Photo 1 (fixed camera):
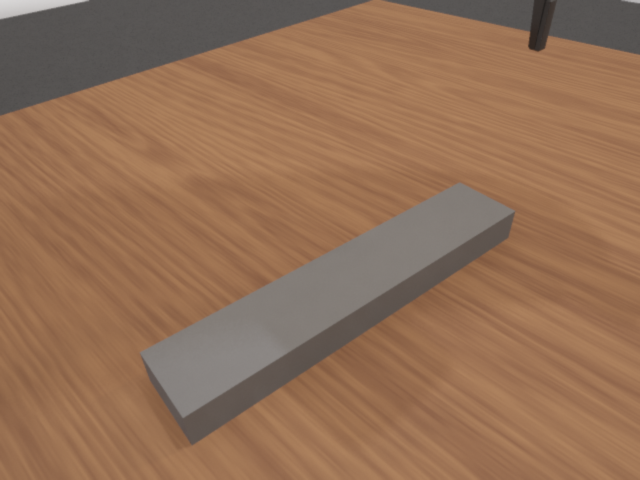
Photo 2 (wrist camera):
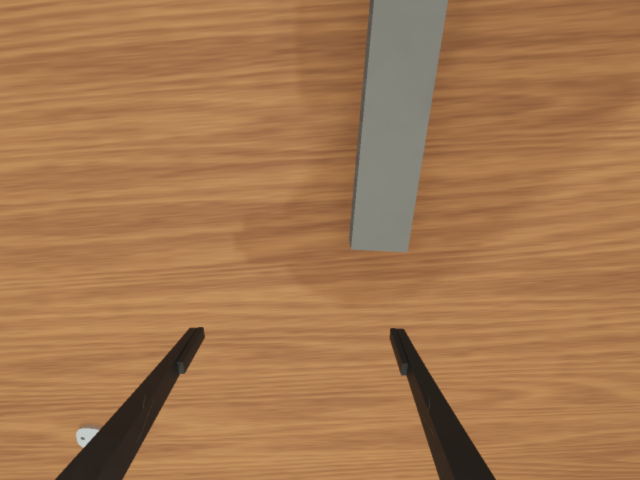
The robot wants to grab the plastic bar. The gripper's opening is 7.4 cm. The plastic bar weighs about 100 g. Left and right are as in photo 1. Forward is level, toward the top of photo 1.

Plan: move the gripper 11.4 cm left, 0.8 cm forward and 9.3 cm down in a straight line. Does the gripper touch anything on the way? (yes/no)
yes
